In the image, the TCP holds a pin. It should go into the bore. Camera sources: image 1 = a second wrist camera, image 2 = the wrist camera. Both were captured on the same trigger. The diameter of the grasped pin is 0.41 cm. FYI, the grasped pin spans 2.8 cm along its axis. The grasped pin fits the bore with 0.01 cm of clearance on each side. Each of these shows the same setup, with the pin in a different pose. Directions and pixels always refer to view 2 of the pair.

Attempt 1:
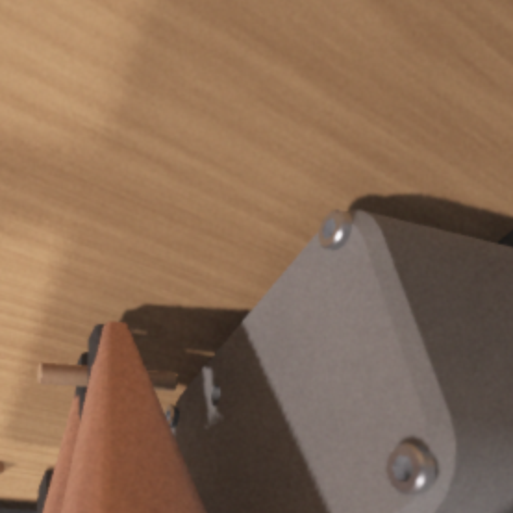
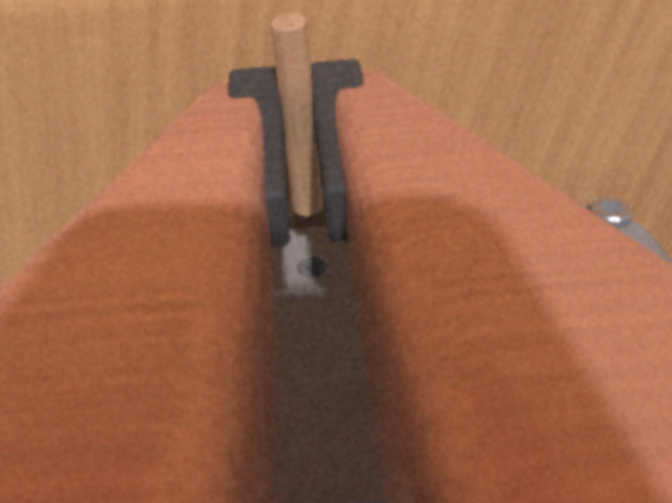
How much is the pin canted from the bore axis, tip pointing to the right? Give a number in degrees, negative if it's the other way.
0.7

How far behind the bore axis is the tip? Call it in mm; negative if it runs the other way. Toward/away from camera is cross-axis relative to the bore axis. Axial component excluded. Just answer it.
2.0
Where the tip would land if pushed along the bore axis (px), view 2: [312, 256]

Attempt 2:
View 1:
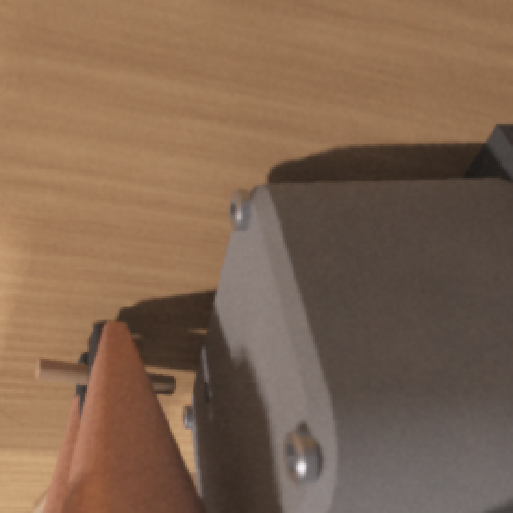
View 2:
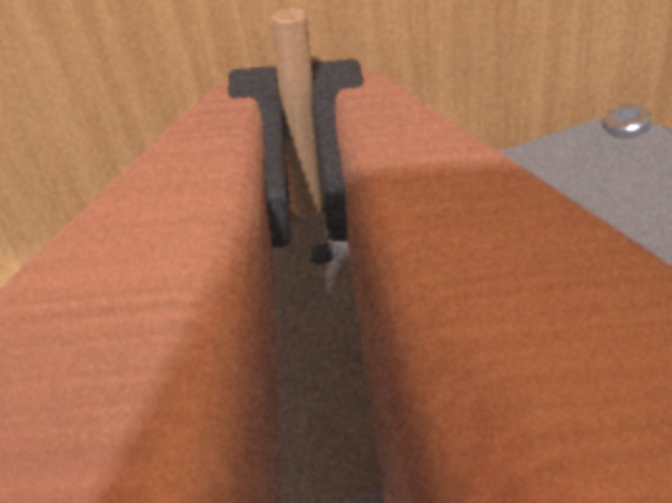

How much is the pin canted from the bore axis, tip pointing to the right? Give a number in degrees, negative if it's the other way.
-16.6

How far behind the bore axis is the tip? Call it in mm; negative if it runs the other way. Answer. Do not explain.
1.8
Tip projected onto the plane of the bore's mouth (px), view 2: [323, 243]
